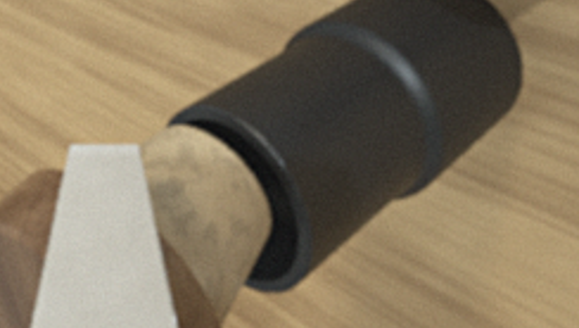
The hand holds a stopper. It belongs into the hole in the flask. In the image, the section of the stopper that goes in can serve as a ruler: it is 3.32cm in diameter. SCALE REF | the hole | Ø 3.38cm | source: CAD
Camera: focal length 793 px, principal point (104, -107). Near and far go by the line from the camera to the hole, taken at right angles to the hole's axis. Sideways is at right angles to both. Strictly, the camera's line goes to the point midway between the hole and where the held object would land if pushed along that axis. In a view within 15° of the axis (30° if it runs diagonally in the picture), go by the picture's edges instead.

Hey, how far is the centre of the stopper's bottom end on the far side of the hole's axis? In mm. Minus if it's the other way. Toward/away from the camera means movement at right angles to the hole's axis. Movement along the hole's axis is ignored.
-8
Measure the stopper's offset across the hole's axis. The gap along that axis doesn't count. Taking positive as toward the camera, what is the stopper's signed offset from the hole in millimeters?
+8 mm
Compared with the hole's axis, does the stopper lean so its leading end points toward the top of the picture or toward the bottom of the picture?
Up
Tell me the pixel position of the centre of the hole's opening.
(228, 199)
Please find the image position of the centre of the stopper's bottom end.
(208, 187)
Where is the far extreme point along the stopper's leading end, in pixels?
(178, 207)
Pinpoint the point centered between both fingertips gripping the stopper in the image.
(104, 292)
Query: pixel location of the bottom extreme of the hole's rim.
(279, 278)
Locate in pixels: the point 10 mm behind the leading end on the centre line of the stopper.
(176, 222)
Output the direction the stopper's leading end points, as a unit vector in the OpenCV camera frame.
[0.66, -0.39, 0.64]
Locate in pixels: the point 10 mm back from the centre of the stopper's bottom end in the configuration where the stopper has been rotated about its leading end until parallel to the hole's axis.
(171, 212)
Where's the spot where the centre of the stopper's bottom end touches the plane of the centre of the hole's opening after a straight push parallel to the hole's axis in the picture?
(237, 167)
